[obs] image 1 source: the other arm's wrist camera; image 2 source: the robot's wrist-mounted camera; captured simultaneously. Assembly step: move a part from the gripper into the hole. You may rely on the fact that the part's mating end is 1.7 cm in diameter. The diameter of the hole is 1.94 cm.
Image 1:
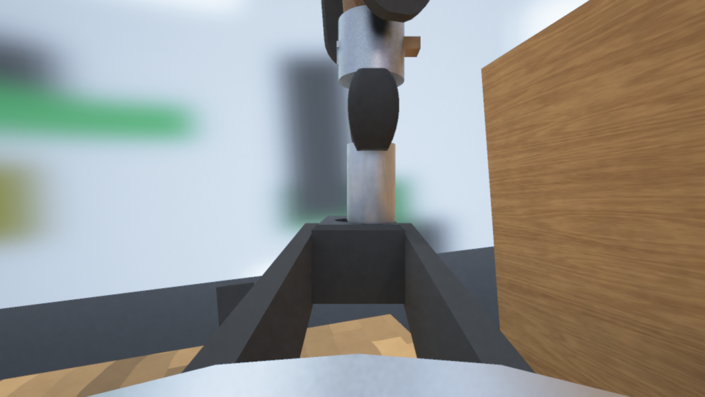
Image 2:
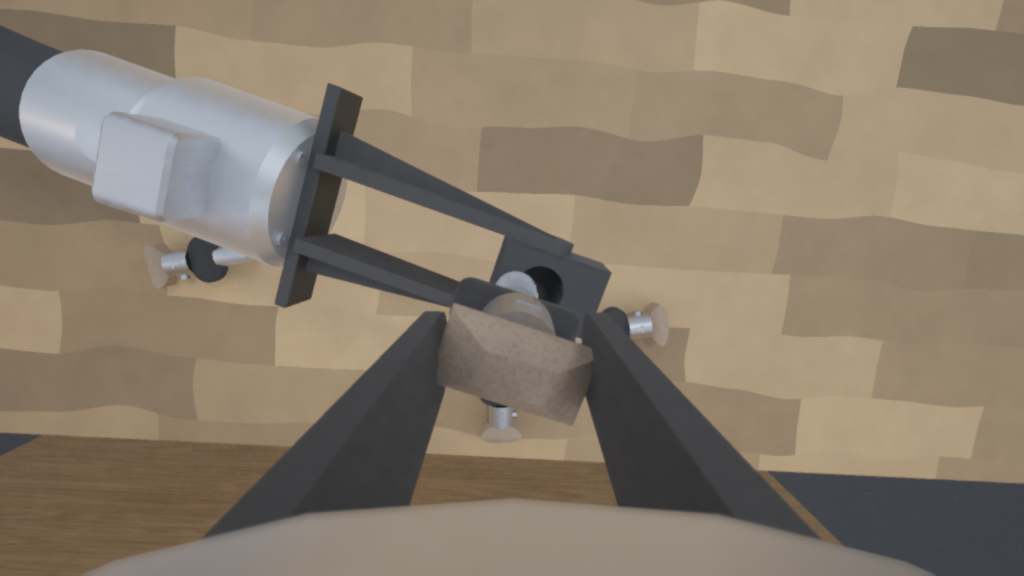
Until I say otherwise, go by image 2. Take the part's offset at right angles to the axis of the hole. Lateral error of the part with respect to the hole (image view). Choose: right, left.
Left

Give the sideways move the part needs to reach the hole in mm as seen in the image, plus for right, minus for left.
+9.7 mm

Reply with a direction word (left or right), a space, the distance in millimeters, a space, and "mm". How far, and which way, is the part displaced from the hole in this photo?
left 9.7 mm

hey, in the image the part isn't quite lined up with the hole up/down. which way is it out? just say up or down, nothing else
down
